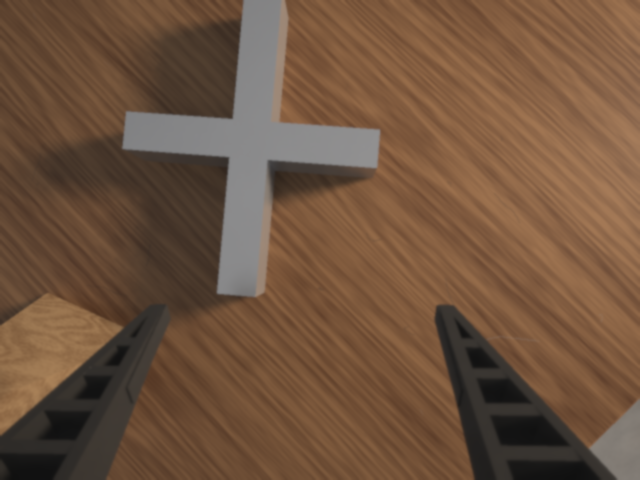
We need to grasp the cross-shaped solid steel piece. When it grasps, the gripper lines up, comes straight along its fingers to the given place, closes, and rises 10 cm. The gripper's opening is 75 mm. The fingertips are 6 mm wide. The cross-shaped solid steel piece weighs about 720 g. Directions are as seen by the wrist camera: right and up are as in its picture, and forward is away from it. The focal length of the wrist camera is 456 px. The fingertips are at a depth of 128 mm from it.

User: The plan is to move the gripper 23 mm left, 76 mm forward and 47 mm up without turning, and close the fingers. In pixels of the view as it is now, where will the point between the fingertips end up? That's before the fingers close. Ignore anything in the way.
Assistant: (257, 180)

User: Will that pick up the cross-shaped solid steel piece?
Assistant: Yes.
